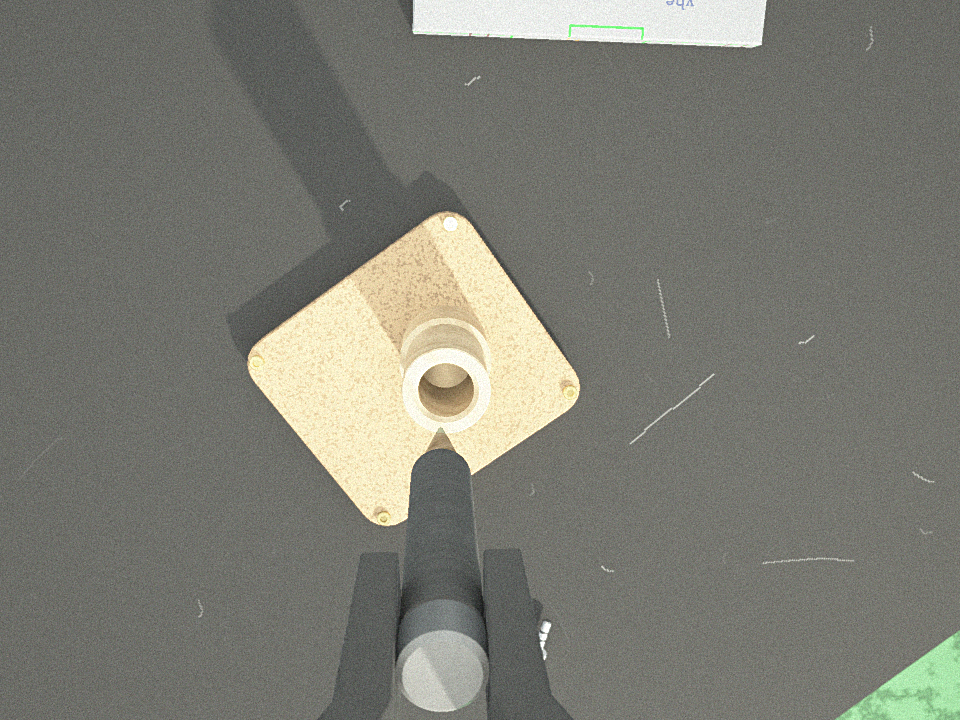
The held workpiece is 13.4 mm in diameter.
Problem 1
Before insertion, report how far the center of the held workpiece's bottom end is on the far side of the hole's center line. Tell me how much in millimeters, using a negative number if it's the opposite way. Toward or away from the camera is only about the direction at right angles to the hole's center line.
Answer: 1.7
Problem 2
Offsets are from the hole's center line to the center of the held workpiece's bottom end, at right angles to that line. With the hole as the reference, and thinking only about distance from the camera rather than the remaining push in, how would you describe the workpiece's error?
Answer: Further from the camera than the target
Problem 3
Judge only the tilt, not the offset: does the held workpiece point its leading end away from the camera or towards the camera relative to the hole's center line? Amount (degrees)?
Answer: 0°
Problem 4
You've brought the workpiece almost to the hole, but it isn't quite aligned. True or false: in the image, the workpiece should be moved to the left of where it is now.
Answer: False
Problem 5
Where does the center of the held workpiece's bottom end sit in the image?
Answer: (440, 429)
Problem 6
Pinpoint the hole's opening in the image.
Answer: (446, 391)
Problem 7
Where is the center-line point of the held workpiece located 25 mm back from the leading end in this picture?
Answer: (440, 467)
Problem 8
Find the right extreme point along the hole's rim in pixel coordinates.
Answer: (474, 391)
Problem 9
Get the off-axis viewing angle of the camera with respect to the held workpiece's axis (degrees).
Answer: 20
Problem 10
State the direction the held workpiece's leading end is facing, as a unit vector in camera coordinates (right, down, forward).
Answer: [-0.05, -0.27, 0.96]
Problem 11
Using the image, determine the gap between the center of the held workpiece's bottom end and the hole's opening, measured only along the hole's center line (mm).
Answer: 27.3
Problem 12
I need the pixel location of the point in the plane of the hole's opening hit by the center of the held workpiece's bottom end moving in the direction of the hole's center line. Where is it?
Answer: (440, 397)
